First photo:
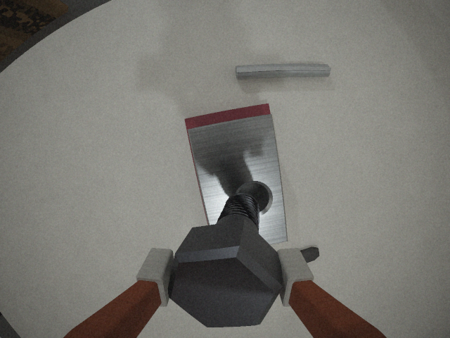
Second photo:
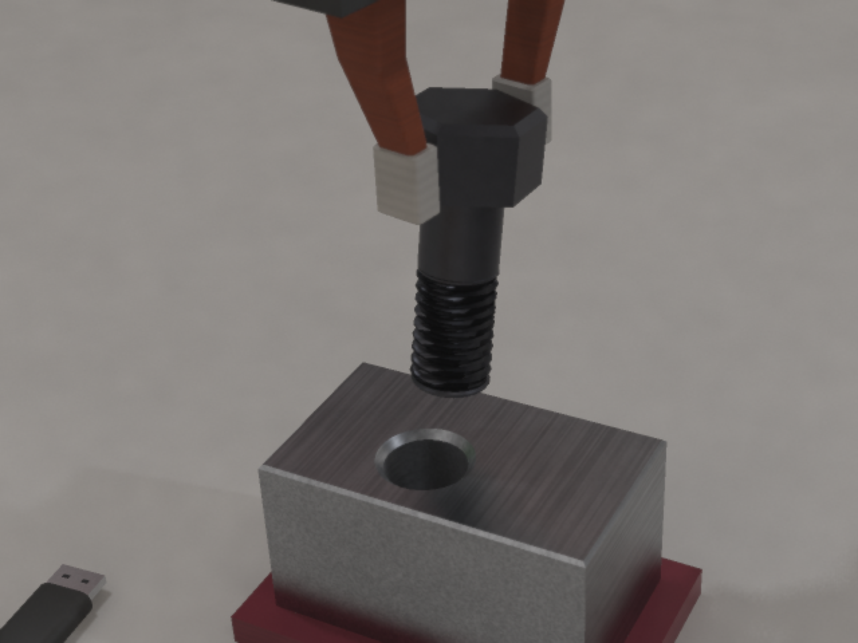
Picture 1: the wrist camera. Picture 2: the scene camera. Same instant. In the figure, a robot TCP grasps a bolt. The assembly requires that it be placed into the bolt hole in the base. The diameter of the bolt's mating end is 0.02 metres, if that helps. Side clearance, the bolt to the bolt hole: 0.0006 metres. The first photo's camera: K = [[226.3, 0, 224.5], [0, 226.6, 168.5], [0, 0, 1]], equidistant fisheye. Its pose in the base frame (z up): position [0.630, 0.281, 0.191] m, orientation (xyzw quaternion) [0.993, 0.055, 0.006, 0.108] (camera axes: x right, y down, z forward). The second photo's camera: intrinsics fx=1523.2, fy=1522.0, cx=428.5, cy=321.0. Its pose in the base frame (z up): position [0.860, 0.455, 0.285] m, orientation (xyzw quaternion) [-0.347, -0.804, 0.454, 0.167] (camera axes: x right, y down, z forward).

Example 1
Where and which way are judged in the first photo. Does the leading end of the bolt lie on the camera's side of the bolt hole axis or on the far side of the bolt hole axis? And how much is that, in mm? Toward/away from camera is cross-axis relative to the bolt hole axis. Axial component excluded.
4 mm to the camera's side
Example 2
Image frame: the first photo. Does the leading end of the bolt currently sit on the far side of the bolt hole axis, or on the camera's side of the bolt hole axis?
Camera's side
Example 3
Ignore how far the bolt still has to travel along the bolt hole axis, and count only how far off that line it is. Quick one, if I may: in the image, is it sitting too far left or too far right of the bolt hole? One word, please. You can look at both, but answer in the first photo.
left
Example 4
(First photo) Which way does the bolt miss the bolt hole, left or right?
left
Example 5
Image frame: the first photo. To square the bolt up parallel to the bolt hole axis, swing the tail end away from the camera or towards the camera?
Away
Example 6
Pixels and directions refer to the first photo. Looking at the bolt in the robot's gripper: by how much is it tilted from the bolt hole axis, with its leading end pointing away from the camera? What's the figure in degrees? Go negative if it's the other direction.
3
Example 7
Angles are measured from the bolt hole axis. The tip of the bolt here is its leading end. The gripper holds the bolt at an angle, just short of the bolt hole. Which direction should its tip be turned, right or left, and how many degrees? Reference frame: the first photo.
Left, 9 degrees
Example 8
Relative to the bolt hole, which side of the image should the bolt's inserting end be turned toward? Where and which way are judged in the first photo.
Left
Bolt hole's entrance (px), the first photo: [253, 199]
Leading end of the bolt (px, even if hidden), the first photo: [242, 208]
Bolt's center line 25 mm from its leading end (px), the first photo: [237, 229]
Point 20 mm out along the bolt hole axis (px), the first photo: [257, 212]
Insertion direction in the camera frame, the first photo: [0.00, -0.21, 0.98]
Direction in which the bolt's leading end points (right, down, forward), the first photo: [0.16, -0.20, 0.97]
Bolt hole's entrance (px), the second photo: [425, 458]
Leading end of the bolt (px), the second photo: [449, 380]
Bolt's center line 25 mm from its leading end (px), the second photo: [456, 287]
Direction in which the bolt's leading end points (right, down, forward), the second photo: [-0.06, 0.90, 0.43]
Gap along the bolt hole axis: 19 mm
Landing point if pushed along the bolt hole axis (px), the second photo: [452, 443]
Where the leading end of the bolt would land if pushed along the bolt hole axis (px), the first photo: [239, 197]
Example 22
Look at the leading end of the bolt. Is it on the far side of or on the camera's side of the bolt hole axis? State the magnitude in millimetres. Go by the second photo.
6 mm to the far side
